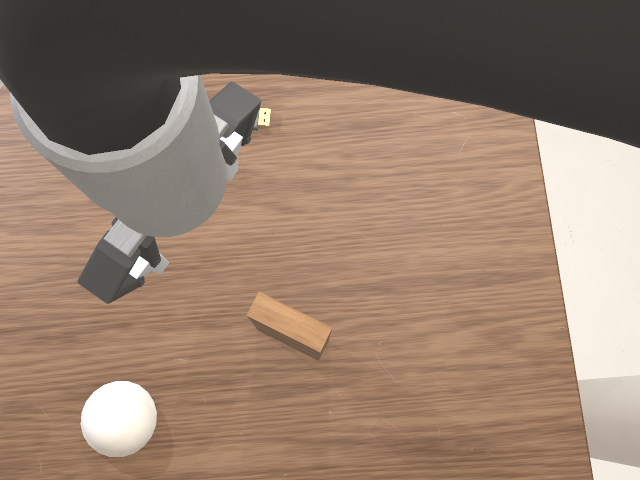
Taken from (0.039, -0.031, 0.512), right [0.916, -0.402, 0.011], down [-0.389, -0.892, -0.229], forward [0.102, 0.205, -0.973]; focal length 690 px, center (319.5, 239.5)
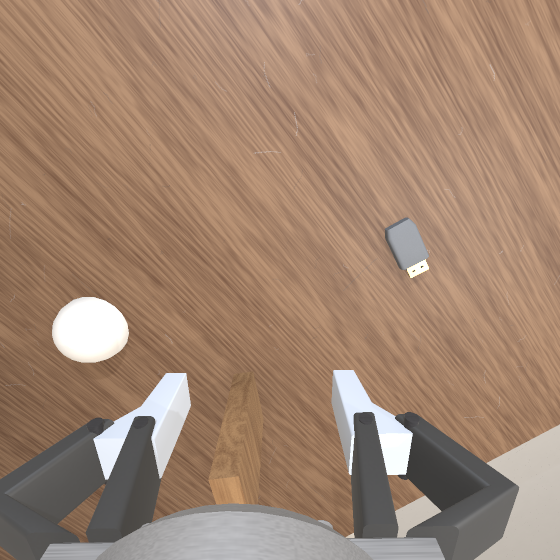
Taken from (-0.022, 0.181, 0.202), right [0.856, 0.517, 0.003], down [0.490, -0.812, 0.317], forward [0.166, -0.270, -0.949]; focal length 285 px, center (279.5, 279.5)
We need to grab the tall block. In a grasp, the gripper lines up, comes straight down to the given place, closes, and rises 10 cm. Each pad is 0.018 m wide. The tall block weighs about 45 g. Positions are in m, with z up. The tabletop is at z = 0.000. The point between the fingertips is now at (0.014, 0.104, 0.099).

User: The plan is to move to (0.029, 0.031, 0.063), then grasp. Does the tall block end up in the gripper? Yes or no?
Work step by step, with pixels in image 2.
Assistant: Open fingertips: (176, 442) and (275, 441)
Their height above the table: 0.063 m
Way in: clear.
The fingers overlap it by 0.028 m from their tips.
Width at the pads: 0.019 m
Once gripped, the pads press on it head-on.
Weight: about 45 g
Center of mass: (242, 441), 0.020 m horizontally from the middle of where it's gripped
The pads can hold that.
Answer: Yes

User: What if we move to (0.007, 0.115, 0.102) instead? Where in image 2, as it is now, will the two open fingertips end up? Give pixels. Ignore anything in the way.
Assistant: (181, 368) and (333, 365)

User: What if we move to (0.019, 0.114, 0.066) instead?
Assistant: (222, 339) and (339, 336)
